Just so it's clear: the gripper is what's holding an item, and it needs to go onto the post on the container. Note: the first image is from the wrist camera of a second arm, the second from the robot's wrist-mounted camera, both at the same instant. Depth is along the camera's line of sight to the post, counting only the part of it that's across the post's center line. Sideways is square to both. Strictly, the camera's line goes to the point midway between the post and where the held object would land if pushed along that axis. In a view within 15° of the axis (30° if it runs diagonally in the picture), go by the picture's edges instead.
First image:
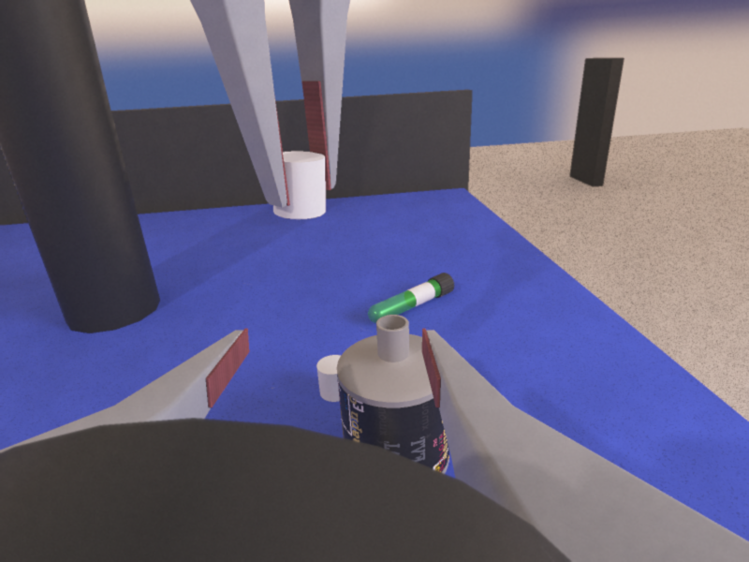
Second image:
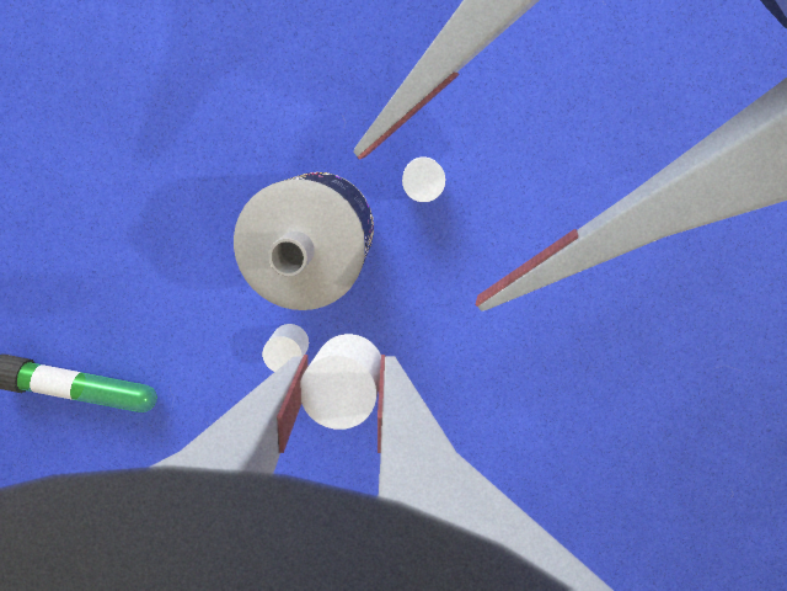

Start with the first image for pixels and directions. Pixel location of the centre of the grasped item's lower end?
[299, 211]
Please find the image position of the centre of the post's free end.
[392, 322]
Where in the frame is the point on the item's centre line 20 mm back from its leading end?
[297, 157]
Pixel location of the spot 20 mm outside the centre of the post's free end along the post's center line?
[391, 282]
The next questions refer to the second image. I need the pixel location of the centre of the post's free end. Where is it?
[287, 257]
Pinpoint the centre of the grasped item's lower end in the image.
[349, 367]
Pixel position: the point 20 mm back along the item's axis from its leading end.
[338, 392]
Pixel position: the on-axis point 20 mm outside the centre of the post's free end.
[275, 269]
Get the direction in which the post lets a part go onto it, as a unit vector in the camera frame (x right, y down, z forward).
[0.03, -0.26, 0.97]
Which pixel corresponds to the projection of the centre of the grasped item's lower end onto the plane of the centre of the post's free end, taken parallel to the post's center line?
[365, 311]
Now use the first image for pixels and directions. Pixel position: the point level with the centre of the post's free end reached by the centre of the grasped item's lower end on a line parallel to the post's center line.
[314, 336]
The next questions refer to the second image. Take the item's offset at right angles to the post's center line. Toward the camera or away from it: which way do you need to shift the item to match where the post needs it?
Toward
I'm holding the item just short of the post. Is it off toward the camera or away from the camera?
It's off away from the camera.
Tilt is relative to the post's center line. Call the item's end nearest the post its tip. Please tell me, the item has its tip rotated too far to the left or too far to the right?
Too far to the right.
